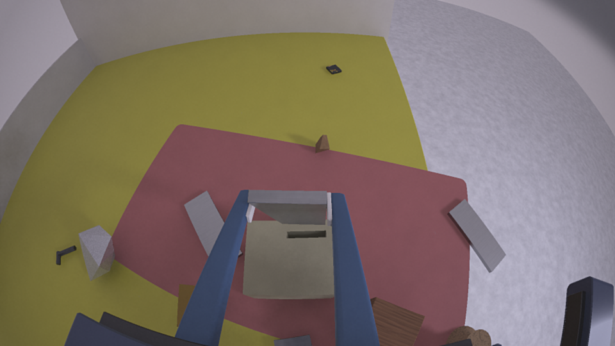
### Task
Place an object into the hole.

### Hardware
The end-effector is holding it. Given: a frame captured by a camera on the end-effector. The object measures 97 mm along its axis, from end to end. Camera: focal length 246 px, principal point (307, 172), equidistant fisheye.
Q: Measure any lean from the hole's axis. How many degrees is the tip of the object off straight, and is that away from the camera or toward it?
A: 15.5°, away from the camera

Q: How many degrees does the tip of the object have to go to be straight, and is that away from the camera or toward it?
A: 15.5°, toward the camera

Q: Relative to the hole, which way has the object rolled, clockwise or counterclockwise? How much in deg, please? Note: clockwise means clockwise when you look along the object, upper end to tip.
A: Clockwise, 3.5°

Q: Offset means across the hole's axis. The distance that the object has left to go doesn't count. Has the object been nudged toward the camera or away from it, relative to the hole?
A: Away from it

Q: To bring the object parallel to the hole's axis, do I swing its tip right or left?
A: Left

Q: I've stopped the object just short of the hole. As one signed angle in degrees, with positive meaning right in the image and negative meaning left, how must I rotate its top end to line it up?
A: 3.8°
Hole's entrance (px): (306, 234)
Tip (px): (303, 220)
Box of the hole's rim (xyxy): [286, 230, 326, 238]
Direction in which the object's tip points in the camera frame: [0.06, 0.30, 0.95]

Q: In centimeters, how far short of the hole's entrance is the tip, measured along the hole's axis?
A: Hard to tell from this far: roughly 1.80 to 4.20 cm. A closer look would help.
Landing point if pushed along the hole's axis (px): (304, 231)
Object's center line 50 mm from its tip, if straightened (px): (300, 192)
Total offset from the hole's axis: 0.35 cm
